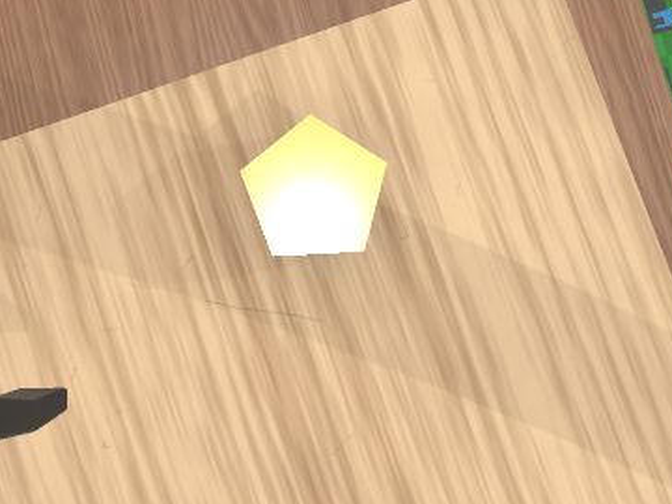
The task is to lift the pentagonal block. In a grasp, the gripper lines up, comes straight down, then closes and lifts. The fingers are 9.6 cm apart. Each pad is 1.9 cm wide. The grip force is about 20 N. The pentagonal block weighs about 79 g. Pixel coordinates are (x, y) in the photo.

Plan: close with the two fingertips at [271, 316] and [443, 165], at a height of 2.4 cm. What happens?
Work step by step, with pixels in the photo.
Way in: clear.
The fingers overlap it by 1.5 cm from their tips.
They meet a corner or a slope.
That's too steep for friction to hold.
Answer: It slips out as the fingers close.
